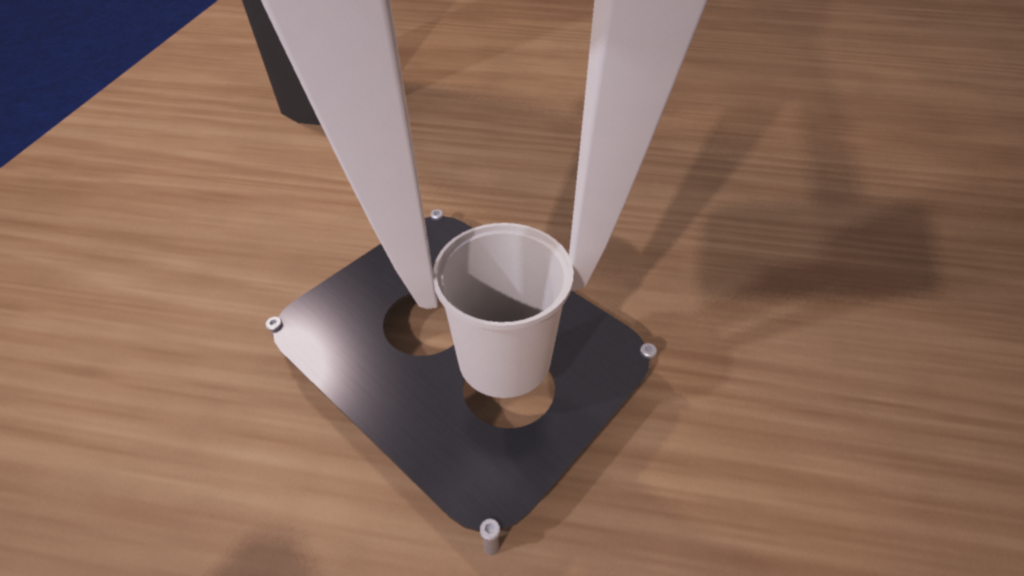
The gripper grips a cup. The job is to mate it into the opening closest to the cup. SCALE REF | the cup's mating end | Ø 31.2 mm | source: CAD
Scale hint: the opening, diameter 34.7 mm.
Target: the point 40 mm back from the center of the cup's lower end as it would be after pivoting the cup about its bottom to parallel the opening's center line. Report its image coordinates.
x=503, y=277
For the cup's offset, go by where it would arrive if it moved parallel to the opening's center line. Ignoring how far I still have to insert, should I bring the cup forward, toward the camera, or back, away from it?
I should bring it back.
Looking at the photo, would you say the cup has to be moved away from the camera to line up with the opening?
Yes
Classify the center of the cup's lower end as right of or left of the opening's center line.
Left
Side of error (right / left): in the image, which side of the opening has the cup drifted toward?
Left
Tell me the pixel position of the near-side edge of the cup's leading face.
x=505, y=397
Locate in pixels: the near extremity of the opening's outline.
x=509, y=428
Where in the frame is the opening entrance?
x=508, y=386
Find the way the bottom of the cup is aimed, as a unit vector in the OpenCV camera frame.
[0.00, 0.66, 0.75]
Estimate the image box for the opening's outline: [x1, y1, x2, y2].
[463, 348, 554, 428]
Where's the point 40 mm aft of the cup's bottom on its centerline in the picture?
x=503, y=277
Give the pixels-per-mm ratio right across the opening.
2.7
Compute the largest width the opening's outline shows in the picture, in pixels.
92 px
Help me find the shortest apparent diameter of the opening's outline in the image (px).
79 px
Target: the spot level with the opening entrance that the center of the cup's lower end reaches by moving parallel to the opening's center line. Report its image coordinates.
x=505, y=393
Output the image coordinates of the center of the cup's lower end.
x=504, y=357
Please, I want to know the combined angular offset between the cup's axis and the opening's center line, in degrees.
0.0°
